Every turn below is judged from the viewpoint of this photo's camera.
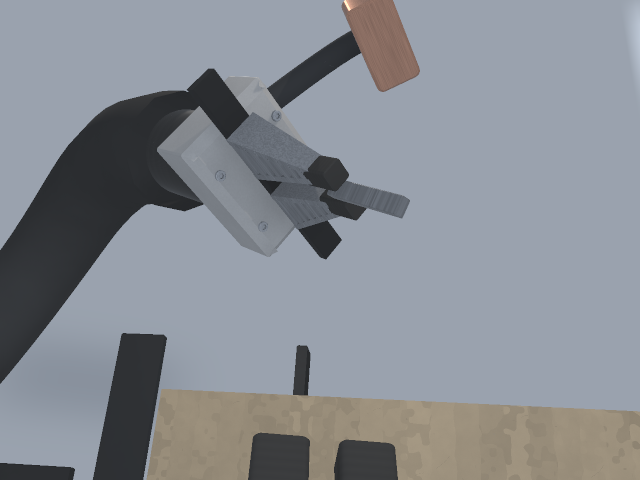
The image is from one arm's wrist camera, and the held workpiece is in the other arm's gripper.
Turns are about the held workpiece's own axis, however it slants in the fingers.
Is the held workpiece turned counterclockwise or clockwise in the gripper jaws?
Counterclockwise

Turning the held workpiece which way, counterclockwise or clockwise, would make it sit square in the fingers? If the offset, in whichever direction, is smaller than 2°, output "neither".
Clockwise
